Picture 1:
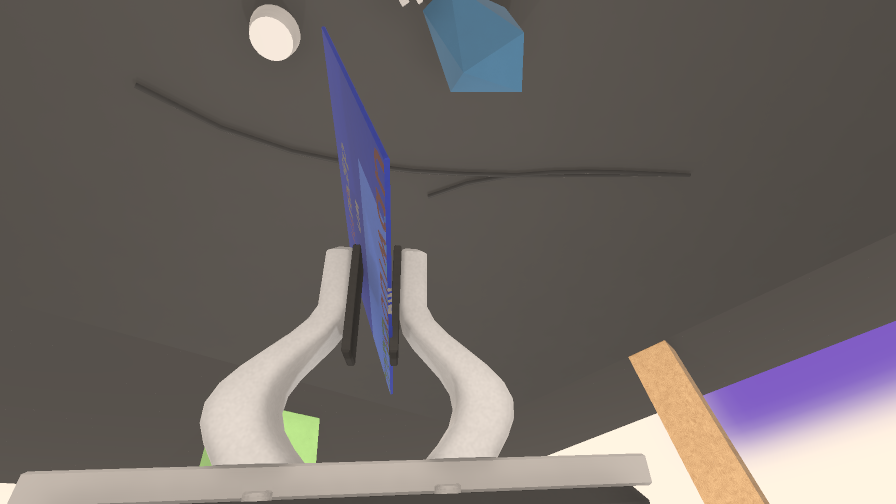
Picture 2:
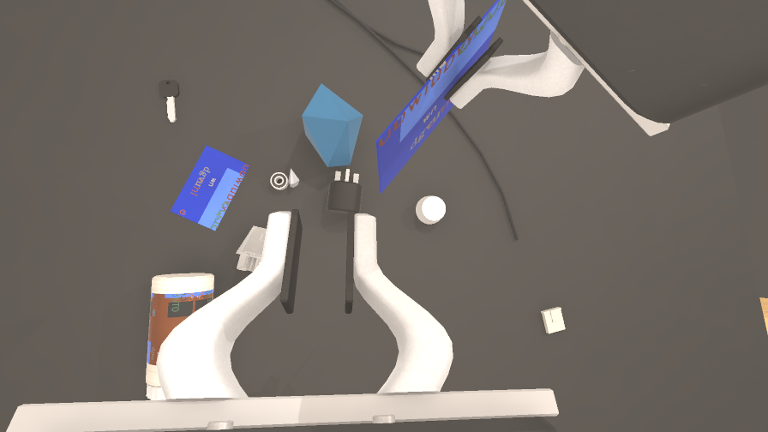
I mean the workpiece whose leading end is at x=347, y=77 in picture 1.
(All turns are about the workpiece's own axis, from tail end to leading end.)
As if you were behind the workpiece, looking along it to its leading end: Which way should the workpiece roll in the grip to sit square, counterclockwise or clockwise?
Counterclockwise

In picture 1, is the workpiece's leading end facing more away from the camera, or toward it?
Toward

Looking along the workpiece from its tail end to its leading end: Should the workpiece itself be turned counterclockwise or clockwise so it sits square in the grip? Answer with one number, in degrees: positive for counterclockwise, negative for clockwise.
19
